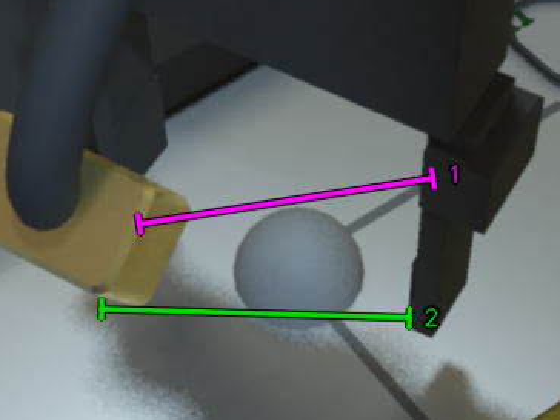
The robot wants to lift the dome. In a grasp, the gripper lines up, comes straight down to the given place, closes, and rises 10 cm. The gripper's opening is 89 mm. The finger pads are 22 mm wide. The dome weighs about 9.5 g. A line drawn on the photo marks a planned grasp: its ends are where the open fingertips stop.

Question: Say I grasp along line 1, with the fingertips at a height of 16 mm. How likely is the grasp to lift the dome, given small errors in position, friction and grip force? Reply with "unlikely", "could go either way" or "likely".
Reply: unlikely
